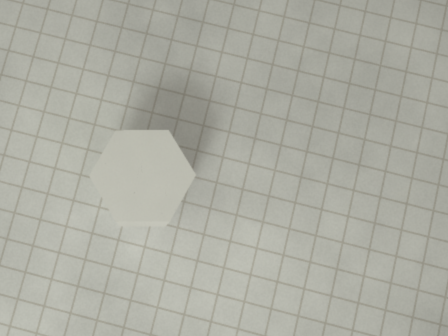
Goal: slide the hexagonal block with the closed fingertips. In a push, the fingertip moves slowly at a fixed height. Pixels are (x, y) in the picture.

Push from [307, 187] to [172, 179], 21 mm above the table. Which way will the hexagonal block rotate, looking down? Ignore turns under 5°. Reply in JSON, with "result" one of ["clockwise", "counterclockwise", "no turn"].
{"result": "no turn"}
